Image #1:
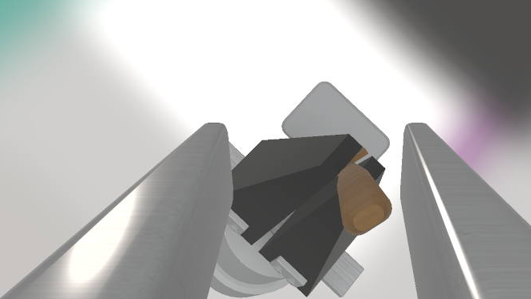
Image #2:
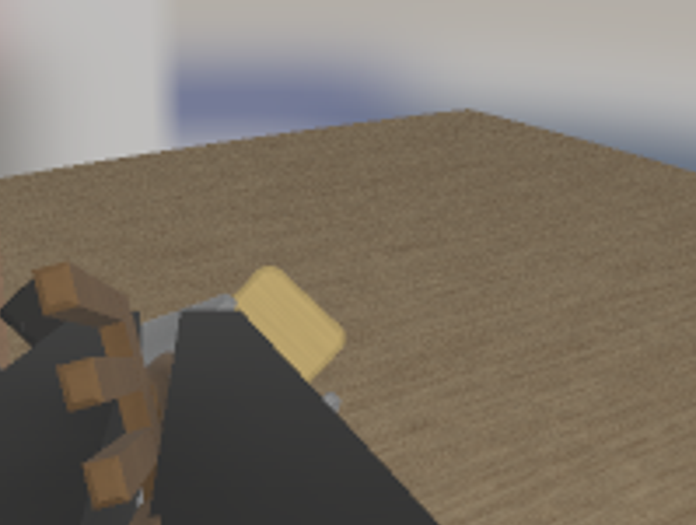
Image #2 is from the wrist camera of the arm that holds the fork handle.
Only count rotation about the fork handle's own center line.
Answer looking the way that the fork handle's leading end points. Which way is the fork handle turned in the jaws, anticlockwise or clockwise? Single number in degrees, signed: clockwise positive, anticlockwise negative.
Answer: -14
